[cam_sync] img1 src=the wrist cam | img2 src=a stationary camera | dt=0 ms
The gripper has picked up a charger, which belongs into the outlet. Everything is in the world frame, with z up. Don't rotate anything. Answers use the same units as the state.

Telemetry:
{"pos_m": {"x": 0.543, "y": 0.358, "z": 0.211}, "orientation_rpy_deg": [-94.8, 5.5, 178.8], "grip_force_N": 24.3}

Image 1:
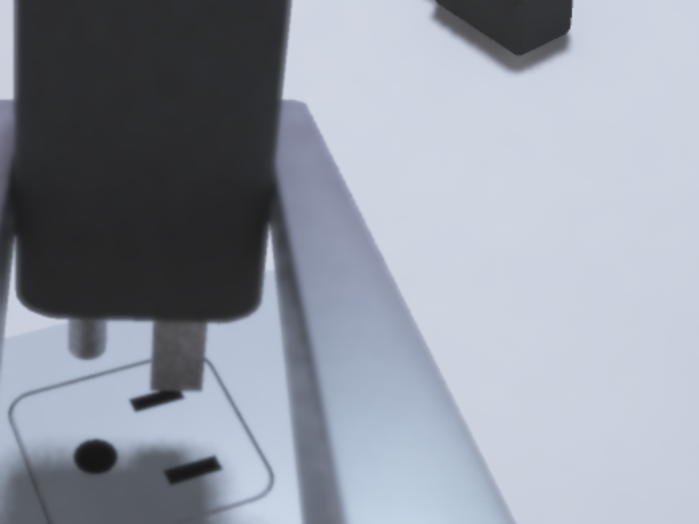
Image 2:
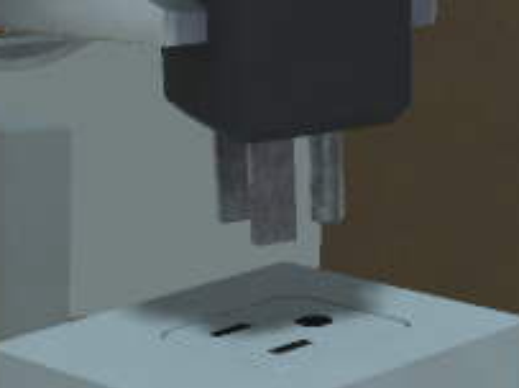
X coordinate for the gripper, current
0.543
